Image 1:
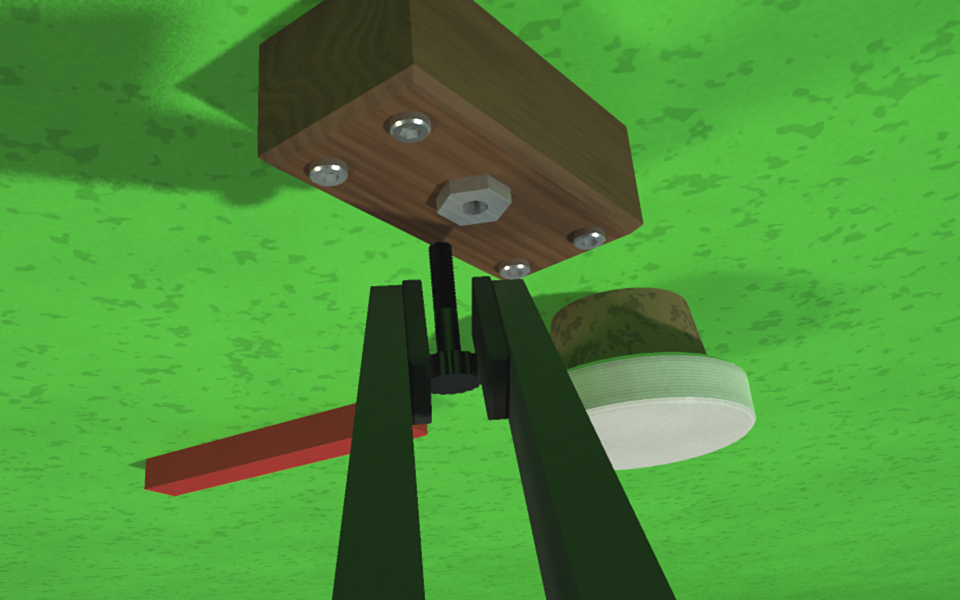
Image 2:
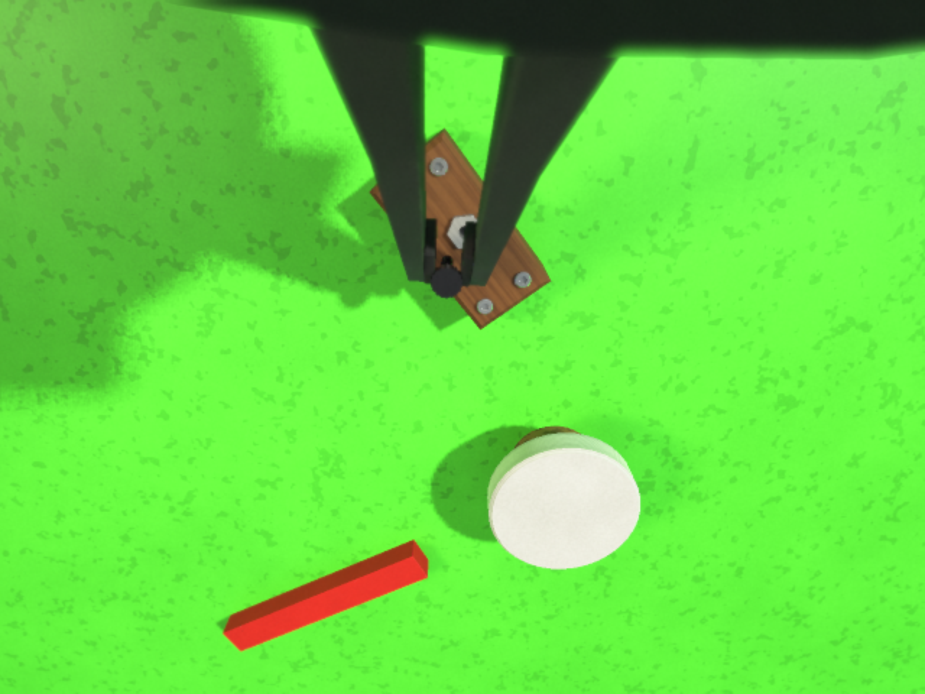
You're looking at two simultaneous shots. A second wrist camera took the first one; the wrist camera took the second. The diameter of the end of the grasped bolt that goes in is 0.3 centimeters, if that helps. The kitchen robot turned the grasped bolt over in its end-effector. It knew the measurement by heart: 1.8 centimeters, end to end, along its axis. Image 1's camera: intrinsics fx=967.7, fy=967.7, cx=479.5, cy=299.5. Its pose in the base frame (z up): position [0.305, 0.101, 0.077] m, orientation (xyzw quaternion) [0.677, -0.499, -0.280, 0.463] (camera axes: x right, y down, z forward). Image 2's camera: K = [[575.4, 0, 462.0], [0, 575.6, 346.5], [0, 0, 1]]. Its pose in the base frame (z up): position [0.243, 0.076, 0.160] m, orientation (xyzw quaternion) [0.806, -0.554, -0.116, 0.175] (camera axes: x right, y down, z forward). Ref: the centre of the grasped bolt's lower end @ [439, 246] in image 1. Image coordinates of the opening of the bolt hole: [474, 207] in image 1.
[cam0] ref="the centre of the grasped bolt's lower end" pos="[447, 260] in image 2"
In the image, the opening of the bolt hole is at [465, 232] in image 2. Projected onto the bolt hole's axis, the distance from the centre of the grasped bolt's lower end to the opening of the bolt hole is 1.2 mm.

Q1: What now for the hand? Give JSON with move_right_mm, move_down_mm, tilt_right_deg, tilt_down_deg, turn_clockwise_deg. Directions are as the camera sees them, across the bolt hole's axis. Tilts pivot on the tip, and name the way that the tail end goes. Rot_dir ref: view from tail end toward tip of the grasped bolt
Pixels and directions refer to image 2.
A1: {"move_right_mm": 4.5, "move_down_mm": -6.8, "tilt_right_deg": -1, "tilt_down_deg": 0, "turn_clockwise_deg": 0}
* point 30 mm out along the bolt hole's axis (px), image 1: [497, 454]
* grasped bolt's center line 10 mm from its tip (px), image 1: [446, 320]
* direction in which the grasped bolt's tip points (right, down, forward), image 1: [-0.09, -0.91, 0.41]
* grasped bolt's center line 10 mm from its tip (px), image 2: [446, 272]
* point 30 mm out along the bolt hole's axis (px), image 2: [466, 266]
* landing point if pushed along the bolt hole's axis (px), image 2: [447, 259]
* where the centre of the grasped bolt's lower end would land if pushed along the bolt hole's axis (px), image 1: [439, 238]
